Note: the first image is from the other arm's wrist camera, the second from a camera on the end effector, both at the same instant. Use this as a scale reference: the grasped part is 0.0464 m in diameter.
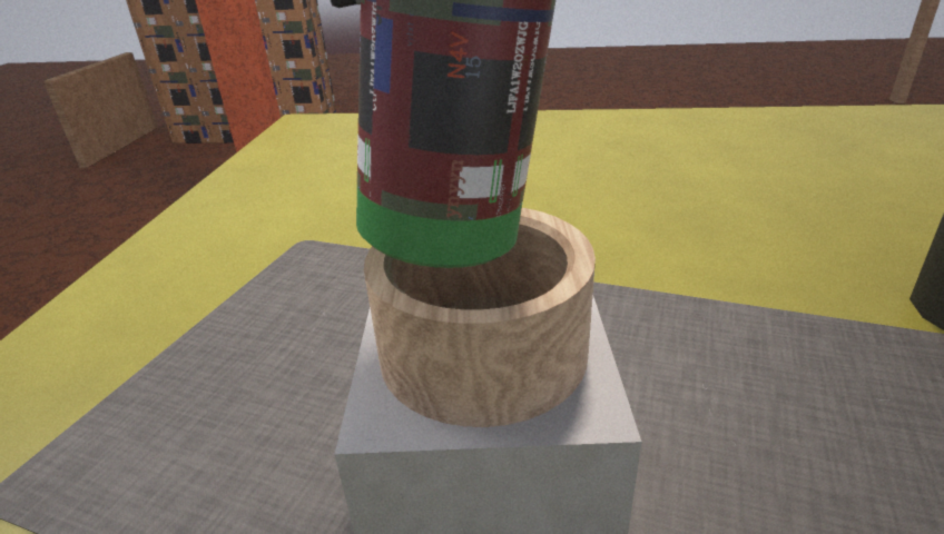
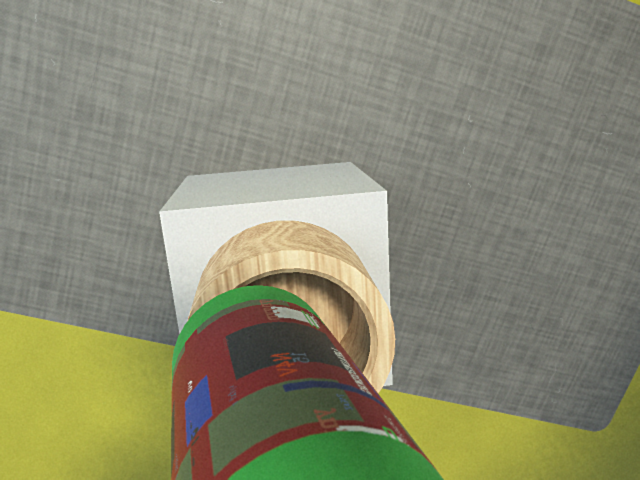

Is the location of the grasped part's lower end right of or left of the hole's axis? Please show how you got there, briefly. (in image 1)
Leading end at (437, 233), hole at (478, 254)
Gap along the axis ≈ 6.2 mm
Pushed straight in, it lands at (438, 251)
Its miss has a component of 39.7 px left
Scale that way ≈ 3.39 px/mm
Offset = 39.7 / 3.39 = 11.7 mm
Final answer: left
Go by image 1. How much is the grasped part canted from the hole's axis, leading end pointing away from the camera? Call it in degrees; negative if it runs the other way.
-3
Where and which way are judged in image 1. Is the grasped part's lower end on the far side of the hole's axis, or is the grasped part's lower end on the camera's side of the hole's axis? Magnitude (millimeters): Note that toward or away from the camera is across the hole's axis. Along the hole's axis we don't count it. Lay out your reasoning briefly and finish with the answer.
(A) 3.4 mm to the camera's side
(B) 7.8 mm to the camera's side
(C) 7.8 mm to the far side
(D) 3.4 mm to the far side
Image 1: leading end at (437, 233), hole at (478, 254)
Image 2: leading end at (252, 357), hole at (291, 351)
Let g be the gap along the axis, d the offset away from image 1's camera, and s the offset to the right in image 1
s ≈ -11.7 mm
In image 1 it looks 6.8 mm out along the axis: 0.86 g + 0.5 d + 0.02 s = 6.8
In image 2 it looks 0.2 mm out along the axis: 0.49 g - 0.87 d - 0.01 s = 0.2
Solving: g = 6.2 mm, d = 3.4 mm
Final answer: D
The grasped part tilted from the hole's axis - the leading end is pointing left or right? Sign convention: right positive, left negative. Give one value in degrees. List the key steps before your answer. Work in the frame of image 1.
Leading end at (437, 233)
50 mm back along its center line: (453, 53)
If it were straight, that would be at (420, 54)
The difference has a component of 32.6 px right
At about 4.01 px/mm, that's 32.6 / 4.01 = 8.1 mm
Its rear end leans asin(8.1 / 50) = 9° that way, so its leading end points left
Final answer: -9
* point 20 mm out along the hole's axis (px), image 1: (475, 191)
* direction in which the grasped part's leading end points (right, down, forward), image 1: [-0.11, 0.88, 0.47]
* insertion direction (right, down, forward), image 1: [0.05, 0.85, 0.52]
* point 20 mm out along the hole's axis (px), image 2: (295, 386)
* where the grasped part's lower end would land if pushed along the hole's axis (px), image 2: (252, 347)
